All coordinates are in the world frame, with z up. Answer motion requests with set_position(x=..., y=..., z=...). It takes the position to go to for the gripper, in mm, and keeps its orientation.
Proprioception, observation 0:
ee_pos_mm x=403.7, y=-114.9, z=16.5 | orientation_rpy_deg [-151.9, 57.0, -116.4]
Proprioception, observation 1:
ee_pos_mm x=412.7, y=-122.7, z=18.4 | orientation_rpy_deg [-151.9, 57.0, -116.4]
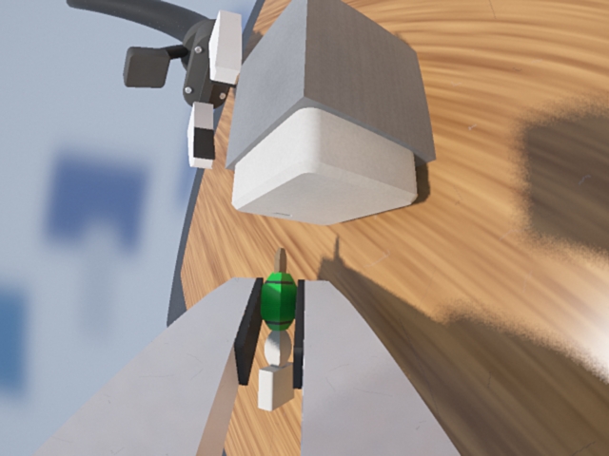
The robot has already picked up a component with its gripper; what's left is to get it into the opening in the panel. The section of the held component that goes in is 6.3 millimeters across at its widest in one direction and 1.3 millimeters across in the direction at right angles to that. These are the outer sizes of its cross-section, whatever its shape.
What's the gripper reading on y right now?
-122.7 mm

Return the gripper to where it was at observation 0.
set_position(x=403.7, y=-114.9, z=16.5)
